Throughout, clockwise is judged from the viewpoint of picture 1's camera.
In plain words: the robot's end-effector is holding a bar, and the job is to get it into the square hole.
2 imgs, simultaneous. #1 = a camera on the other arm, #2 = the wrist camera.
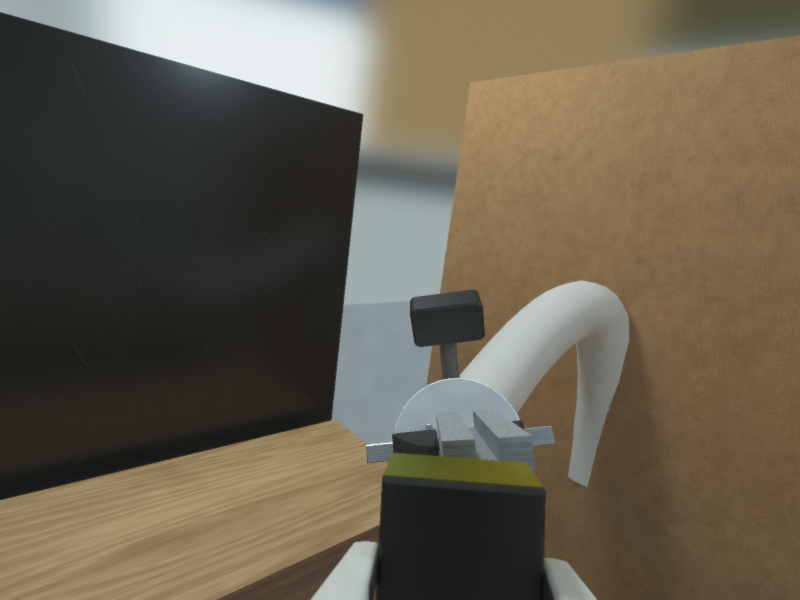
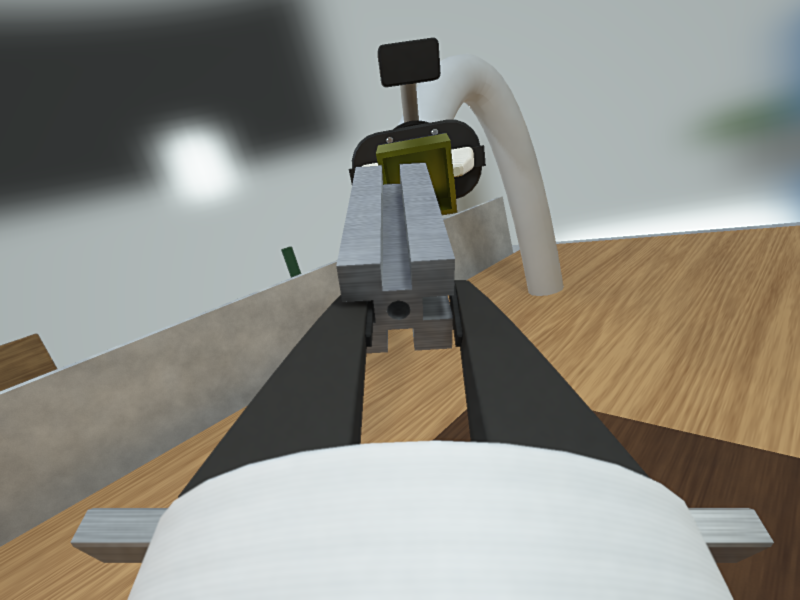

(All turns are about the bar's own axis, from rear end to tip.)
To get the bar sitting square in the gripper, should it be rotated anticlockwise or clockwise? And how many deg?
3 deg anticlockwise
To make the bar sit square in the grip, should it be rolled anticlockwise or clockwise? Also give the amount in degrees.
3 deg anticlockwise
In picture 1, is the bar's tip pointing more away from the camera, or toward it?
Toward
